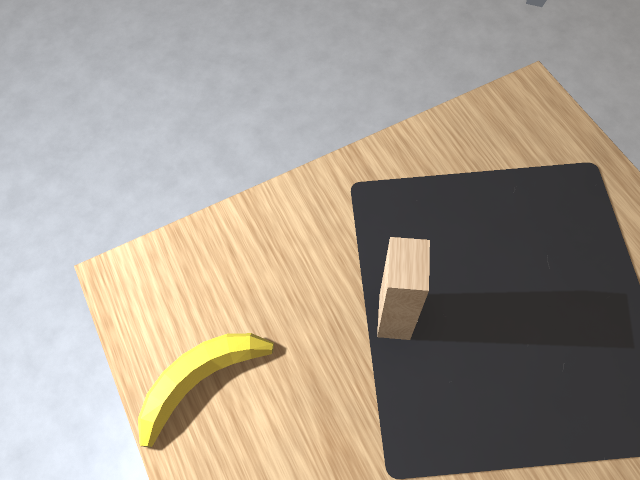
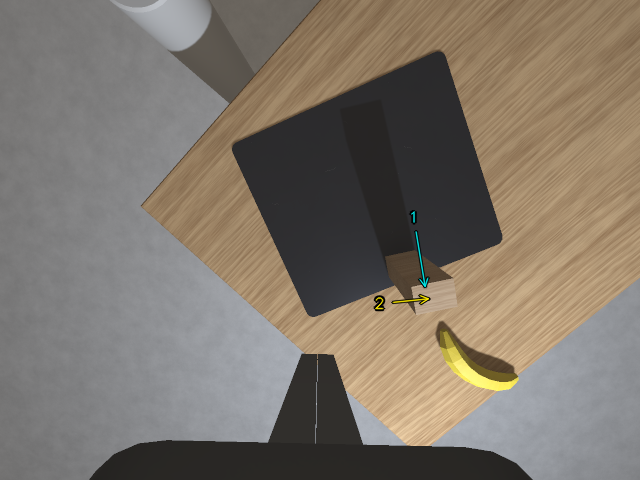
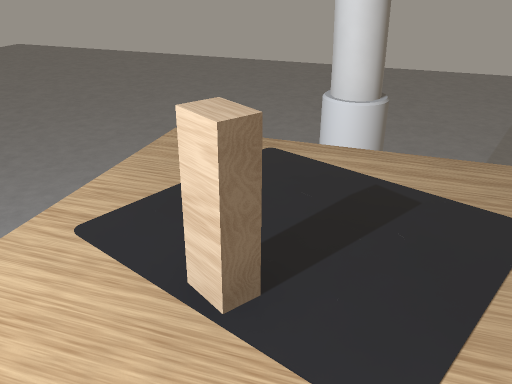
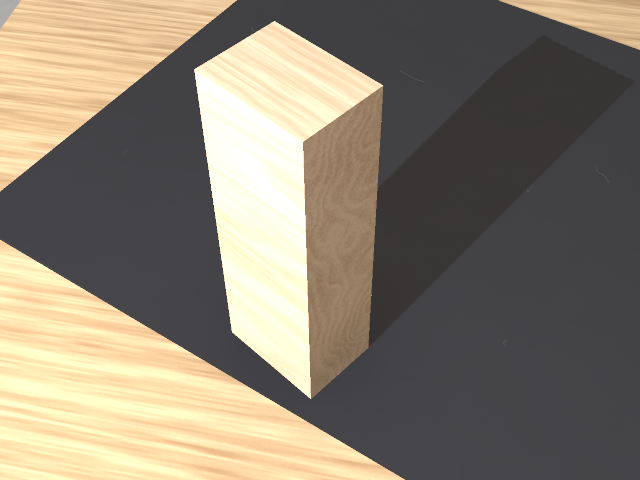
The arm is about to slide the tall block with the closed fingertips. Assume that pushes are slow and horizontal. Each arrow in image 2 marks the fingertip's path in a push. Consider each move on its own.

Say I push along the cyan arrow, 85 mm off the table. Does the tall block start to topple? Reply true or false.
true

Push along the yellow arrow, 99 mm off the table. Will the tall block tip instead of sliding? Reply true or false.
true
